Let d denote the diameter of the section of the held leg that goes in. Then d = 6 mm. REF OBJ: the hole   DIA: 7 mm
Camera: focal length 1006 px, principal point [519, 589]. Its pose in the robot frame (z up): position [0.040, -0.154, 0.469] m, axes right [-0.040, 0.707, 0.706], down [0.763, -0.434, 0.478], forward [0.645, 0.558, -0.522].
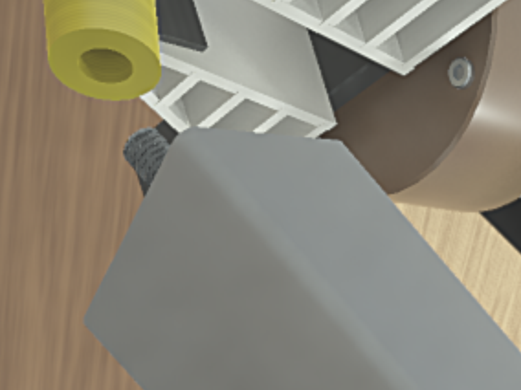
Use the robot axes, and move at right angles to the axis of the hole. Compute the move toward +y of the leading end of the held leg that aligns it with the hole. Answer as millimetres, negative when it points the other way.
-3
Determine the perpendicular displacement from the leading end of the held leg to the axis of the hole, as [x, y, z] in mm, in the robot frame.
[1.2, -2.7, -2.9]
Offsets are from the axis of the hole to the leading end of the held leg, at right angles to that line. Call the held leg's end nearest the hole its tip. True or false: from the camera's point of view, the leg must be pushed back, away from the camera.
True
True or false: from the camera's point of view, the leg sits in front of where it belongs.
True
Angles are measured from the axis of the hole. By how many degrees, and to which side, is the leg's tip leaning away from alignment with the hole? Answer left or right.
32 degrees, left
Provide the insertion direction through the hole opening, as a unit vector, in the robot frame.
[-0.64, 0.41, -0.65]
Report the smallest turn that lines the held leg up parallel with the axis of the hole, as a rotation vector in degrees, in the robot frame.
[25, 14, -16]
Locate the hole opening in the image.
[106, 66]
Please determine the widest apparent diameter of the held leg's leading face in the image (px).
43 px
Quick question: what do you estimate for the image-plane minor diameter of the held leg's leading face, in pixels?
28 px
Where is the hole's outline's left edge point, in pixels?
[78, 63]
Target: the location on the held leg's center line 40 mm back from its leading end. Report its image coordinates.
[332, 363]
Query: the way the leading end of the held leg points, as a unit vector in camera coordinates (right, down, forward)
[-0.66, -0.75, 0.07]
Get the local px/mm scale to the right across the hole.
7.9
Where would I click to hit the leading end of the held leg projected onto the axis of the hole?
[113, 152]
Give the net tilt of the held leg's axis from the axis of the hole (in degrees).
33 degrees
